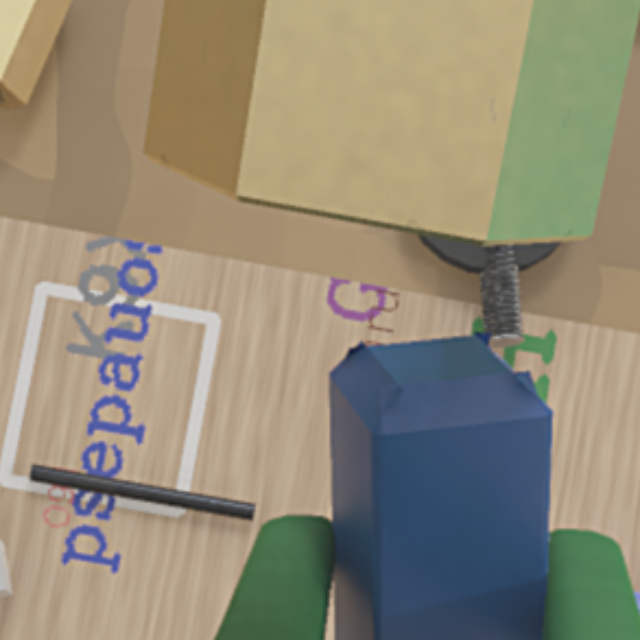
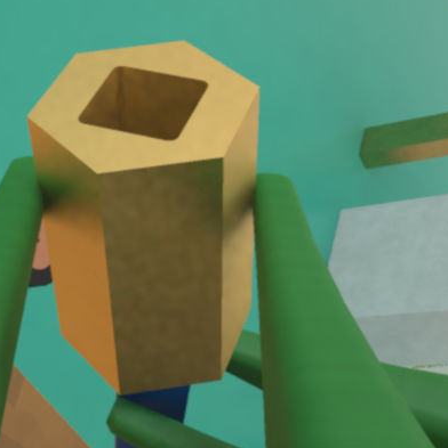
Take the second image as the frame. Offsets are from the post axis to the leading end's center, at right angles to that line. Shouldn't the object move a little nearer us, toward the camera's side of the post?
No

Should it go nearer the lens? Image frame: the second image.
No

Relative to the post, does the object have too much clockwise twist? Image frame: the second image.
Yes.

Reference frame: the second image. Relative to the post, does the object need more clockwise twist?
No.

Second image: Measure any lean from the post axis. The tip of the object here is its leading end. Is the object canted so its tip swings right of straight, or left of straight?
Right

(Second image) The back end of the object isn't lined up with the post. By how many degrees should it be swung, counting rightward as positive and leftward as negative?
+6°

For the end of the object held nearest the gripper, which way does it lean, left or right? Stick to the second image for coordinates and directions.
left

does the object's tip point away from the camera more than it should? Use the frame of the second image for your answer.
no

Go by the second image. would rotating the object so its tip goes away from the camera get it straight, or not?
yes
